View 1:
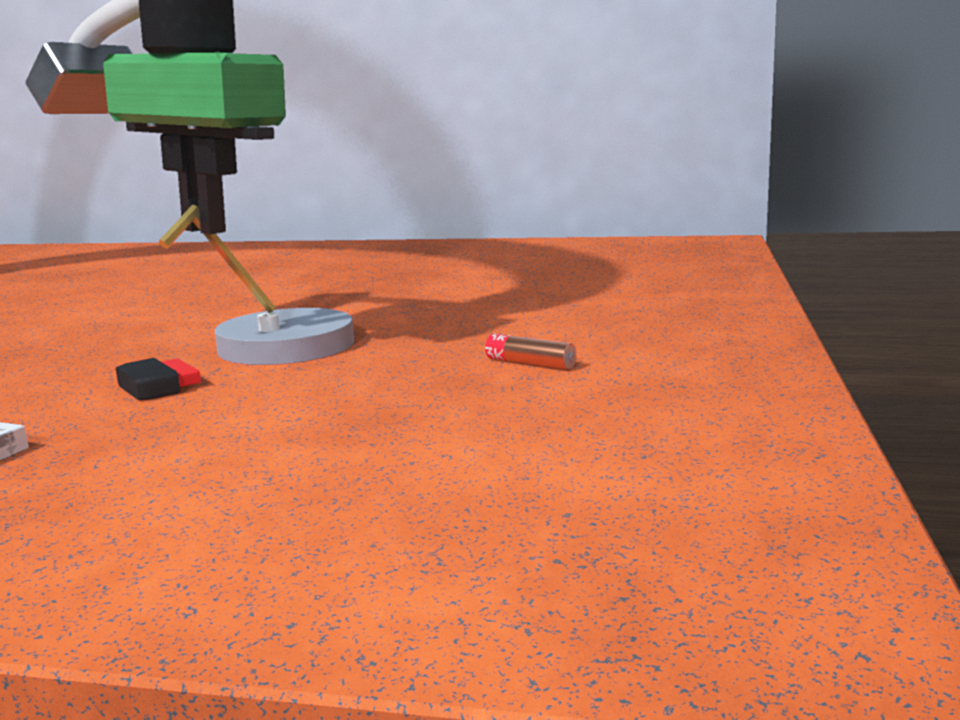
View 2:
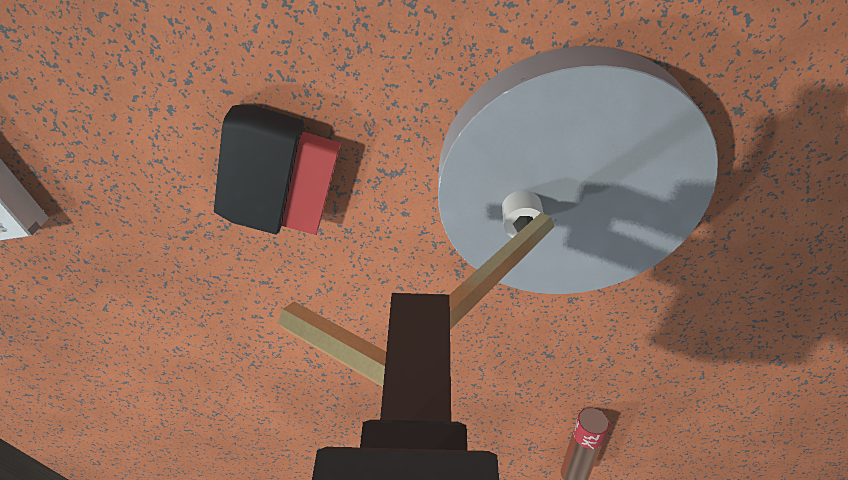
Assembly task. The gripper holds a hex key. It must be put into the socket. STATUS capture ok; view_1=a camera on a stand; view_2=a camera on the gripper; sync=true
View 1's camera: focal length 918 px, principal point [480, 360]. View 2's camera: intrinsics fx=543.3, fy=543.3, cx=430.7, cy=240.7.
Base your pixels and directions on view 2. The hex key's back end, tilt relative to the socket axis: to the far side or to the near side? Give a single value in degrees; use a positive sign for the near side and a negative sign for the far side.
19
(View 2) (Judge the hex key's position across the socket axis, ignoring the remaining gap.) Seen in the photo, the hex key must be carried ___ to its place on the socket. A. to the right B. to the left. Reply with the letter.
B
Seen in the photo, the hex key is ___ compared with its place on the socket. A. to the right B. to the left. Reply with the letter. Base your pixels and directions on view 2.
A
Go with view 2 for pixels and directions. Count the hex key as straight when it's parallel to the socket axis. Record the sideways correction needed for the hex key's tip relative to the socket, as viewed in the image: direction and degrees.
Left, 28°
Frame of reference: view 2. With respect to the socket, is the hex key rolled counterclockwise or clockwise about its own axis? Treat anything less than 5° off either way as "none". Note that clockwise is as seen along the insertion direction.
none
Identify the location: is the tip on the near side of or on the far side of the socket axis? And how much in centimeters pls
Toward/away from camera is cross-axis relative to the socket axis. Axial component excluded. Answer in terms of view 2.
0.06 cm to the near side
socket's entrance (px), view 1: [268, 314]
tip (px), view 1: [271, 309]
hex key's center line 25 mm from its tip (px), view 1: [246, 278]
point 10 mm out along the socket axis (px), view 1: [266, 298]
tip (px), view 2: [544, 222]
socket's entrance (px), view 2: [524, 224]
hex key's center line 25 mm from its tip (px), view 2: [505, 259]
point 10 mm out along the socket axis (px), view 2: [528, 246]
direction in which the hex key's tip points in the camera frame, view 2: [0.55, -0.40, 0.73]
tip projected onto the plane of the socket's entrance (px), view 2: [543, 219]
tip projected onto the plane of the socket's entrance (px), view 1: [272, 312]
